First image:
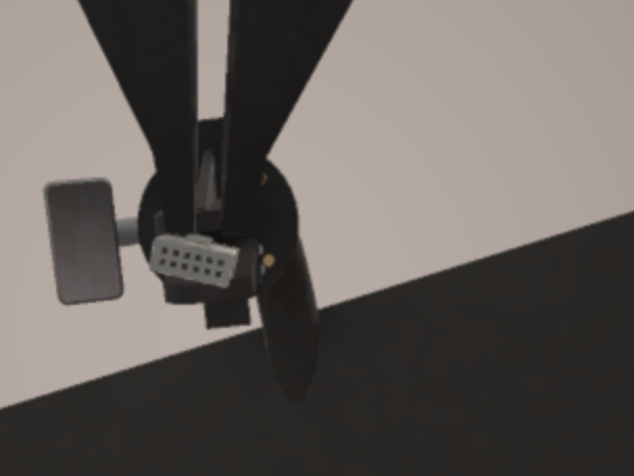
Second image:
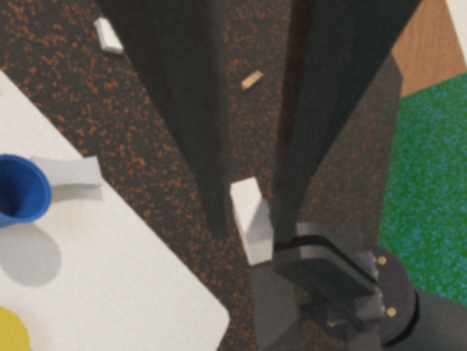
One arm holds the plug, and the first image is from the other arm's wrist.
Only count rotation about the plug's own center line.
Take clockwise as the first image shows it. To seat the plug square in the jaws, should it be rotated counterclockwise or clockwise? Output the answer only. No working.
counterclockwise
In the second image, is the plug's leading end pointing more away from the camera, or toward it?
away
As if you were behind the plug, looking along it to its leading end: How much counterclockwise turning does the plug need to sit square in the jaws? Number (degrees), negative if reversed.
-19
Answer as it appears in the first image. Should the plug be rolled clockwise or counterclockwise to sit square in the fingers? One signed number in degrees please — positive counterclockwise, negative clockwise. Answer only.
19
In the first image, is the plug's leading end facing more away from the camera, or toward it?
toward
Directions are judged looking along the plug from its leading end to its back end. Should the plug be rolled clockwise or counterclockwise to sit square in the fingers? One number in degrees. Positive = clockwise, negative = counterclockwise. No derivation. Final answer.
-19
